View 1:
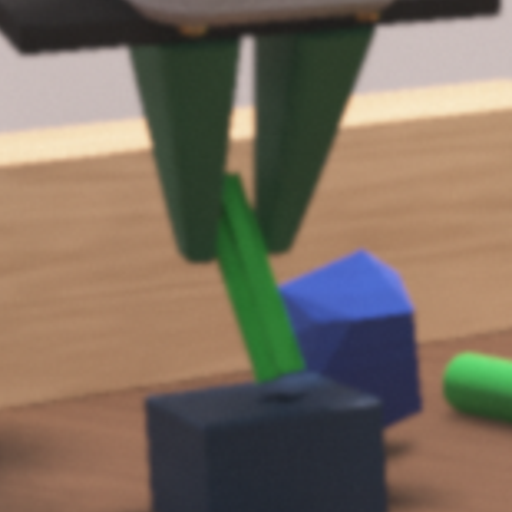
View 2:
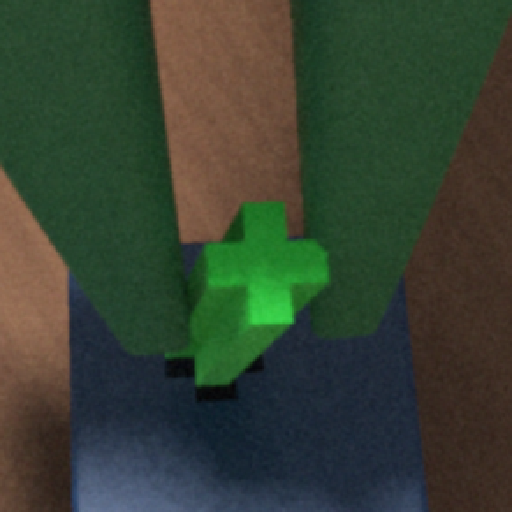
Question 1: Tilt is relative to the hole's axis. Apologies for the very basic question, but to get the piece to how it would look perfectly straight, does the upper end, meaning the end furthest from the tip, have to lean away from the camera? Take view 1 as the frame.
No
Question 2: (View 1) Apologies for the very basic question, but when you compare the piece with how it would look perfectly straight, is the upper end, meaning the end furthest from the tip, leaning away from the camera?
Yes
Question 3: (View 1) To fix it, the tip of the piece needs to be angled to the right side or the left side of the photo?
It needs to be angled to the left side.
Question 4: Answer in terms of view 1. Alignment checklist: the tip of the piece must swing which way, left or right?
left
